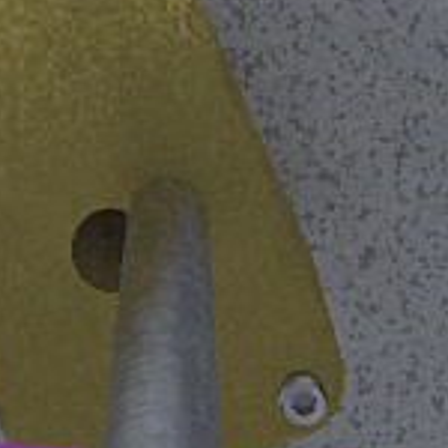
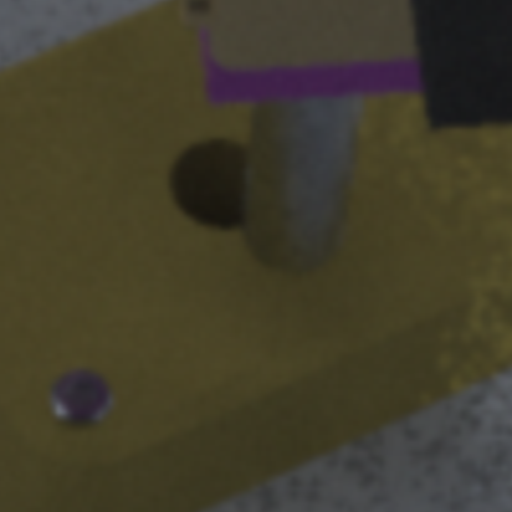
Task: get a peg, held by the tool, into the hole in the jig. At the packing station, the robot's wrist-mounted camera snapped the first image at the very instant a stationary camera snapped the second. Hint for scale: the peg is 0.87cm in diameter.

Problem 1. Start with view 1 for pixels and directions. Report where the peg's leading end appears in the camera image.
(168, 215)
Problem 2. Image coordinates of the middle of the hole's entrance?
(112, 250)
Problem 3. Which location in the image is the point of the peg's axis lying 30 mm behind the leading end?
(161, 435)
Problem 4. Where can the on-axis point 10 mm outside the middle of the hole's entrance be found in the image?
(104, 299)
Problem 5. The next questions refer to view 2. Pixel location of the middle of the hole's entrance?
(221, 183)
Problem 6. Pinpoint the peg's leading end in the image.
(293, 228)
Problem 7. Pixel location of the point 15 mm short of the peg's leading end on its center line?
(303, 140)
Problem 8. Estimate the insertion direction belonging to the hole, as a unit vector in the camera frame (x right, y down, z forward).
[0.02, 0.48, 0.88]
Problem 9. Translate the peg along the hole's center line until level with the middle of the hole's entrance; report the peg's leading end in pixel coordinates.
(288, 243)
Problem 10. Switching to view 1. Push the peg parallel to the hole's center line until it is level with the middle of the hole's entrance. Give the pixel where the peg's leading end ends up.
(168, 205)
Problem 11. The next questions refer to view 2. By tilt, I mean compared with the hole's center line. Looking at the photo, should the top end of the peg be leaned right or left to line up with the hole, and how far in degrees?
Right, 4.9°
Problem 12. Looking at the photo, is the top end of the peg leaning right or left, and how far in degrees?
Left, 4.9°
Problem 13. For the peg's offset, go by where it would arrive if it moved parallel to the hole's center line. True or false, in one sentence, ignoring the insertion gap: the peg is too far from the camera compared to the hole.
False, it is not too far from the camera.
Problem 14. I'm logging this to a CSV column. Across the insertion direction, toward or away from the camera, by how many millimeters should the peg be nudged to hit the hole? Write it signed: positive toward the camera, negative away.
-4
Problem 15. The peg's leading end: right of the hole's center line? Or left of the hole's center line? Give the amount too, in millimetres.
right, 7 mm
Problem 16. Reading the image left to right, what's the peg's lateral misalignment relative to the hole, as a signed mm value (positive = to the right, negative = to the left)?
+7 mm
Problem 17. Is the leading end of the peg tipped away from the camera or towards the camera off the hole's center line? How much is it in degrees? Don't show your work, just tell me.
away, 1.8 degrees
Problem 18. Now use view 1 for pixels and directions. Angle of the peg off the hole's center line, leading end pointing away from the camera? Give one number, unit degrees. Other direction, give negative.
-5.2
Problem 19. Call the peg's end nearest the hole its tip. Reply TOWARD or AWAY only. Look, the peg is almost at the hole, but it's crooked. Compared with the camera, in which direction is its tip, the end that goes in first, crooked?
TOWARD
